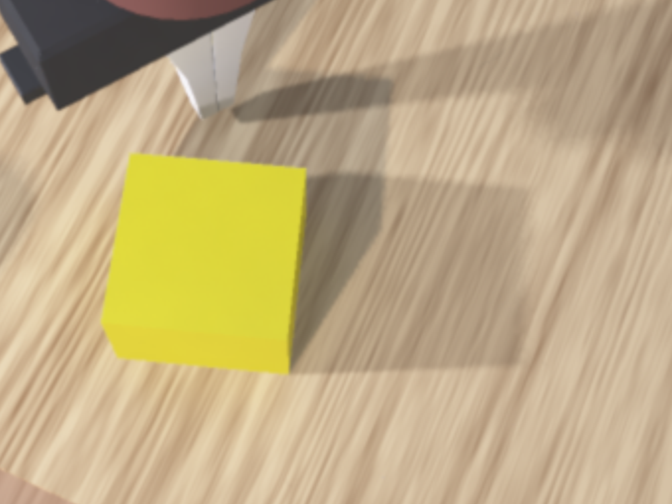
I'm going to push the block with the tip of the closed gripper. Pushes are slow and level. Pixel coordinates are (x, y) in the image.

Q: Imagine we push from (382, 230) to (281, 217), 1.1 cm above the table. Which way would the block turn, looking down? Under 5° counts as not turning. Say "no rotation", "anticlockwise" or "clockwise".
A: anticlockwise
